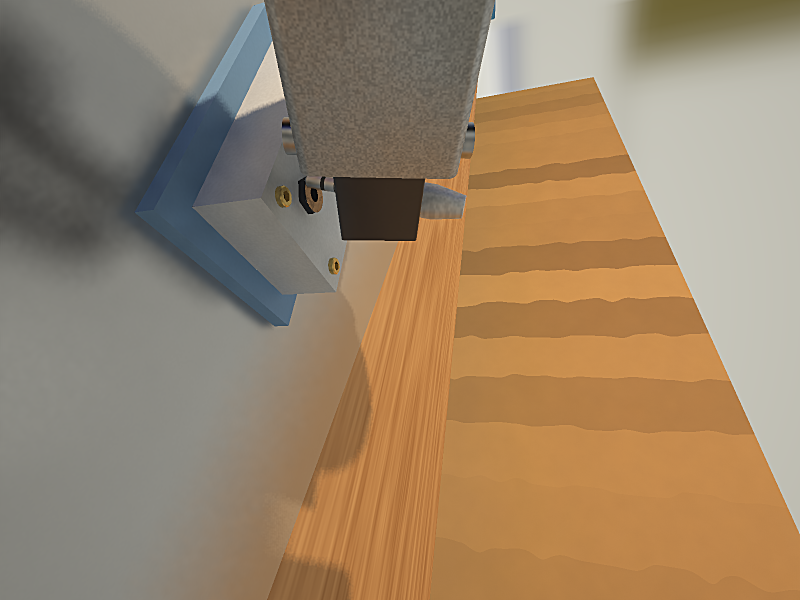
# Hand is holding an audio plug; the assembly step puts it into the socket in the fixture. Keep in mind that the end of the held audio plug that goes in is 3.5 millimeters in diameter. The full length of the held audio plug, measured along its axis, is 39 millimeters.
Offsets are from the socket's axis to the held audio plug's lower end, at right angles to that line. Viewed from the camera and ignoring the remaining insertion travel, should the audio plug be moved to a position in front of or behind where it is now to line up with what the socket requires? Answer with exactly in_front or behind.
behind

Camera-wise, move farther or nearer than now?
Farther

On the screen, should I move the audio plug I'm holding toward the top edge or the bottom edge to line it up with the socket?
bottom

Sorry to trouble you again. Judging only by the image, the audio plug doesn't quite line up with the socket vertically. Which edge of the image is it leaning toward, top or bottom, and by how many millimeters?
Top, 4 mm

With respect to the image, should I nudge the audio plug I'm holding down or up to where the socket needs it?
down

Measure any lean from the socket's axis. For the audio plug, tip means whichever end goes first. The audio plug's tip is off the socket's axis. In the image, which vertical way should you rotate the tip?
Down

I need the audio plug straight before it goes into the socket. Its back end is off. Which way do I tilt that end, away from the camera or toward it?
Toward the camera.

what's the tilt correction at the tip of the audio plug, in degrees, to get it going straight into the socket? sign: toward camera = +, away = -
-2°

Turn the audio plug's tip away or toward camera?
away
